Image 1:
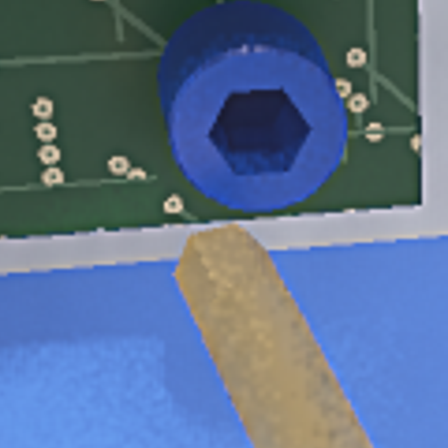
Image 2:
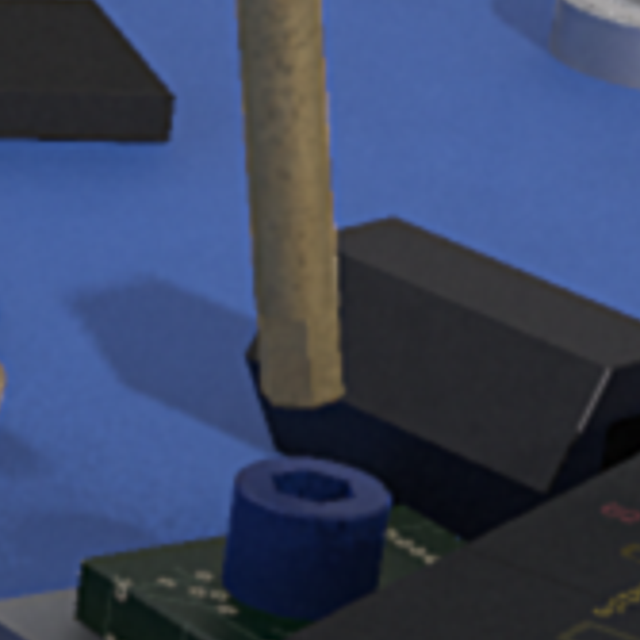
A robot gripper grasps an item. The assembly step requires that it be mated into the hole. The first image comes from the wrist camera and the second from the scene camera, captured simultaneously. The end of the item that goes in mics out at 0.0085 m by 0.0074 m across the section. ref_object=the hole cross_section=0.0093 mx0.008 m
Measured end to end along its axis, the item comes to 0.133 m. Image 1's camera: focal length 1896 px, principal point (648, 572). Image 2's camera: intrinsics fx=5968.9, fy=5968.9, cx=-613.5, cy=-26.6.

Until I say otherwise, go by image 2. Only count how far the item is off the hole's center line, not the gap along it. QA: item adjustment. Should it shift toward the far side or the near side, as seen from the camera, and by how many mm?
Near side, 10.3 mm

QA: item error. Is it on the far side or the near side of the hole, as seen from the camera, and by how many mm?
Far side, 10.3 mm

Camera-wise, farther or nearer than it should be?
Farther

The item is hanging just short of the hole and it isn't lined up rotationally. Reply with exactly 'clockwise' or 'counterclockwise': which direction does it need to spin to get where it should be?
clockwise

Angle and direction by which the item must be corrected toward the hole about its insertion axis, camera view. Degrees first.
6° clockwise

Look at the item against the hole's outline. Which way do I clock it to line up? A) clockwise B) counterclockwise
A

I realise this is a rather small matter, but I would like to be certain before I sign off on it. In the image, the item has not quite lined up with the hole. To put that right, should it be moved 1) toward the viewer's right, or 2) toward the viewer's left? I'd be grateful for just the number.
1

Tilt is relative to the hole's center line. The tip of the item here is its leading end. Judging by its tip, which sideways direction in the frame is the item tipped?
Right

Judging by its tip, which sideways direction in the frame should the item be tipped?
Left
